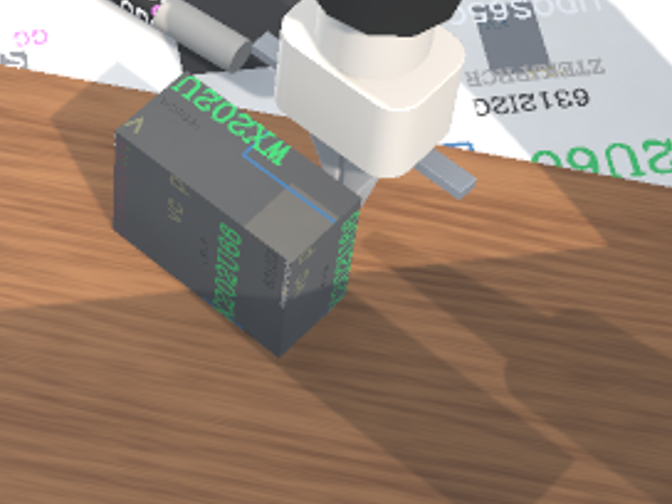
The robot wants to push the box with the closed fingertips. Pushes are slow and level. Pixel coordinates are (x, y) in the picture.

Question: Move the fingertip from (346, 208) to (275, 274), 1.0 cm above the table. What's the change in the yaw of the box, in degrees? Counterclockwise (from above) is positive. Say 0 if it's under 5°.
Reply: -14
